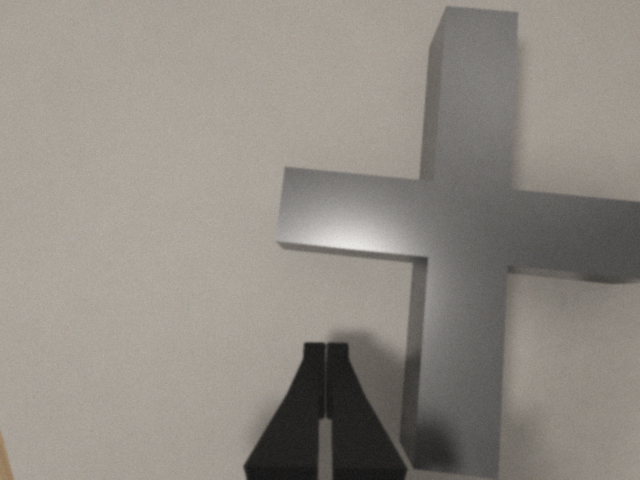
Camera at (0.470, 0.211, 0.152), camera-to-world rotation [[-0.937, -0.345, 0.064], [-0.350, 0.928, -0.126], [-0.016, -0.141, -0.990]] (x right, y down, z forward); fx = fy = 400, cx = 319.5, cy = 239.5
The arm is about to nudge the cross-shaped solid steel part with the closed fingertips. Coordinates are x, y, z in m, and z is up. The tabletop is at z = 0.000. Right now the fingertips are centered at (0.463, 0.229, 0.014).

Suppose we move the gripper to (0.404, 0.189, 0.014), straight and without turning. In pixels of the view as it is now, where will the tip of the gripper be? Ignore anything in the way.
(529, 303)

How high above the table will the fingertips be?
0.014 m

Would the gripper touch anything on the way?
Yes.

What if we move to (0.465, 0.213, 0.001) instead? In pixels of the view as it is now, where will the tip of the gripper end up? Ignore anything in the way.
(338, 305)
